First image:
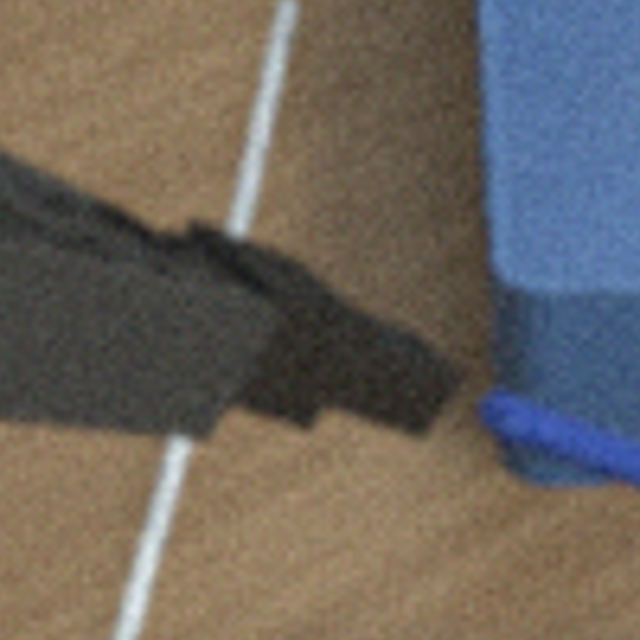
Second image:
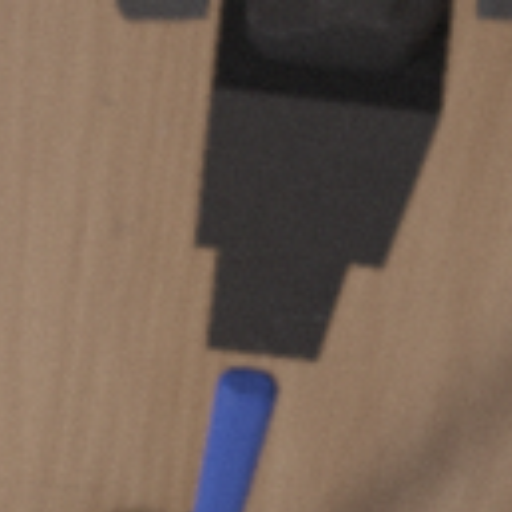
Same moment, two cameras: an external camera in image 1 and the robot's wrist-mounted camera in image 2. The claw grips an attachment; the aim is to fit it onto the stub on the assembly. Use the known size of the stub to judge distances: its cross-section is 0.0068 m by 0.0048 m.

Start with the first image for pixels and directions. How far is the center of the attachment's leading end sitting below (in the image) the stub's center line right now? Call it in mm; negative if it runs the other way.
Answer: -0.1

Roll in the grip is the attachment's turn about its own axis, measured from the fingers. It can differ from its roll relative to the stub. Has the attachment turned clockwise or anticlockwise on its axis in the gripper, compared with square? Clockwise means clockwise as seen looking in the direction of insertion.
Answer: clockwise

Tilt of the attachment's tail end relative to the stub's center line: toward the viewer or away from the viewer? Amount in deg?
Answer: 0 degrees

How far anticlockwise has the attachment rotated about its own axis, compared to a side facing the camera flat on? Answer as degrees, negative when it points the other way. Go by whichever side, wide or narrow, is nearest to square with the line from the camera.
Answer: -17

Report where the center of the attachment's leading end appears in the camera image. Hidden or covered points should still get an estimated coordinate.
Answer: (416,384)

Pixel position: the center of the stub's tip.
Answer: (494,413)

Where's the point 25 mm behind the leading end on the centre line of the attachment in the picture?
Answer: (284,337)

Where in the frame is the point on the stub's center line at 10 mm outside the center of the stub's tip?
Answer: (445,395)

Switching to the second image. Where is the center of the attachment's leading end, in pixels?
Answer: (266,311)

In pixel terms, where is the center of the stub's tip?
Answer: (249,384)

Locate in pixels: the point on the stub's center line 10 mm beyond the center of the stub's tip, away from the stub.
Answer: (259,339)

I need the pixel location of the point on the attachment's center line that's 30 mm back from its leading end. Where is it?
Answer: (314,103)

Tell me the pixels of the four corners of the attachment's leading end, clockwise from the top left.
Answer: (214,258), (329,272), (318,364), (204,351)

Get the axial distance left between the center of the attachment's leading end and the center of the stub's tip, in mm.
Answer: 15.7 mm

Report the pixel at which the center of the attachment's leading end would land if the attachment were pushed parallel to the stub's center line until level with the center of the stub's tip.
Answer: (249,384)

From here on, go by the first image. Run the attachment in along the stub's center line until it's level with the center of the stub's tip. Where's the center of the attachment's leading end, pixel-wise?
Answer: (493,412)

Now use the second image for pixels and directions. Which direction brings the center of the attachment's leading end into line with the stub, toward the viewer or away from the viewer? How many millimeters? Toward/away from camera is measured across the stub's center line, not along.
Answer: 0.0 mm
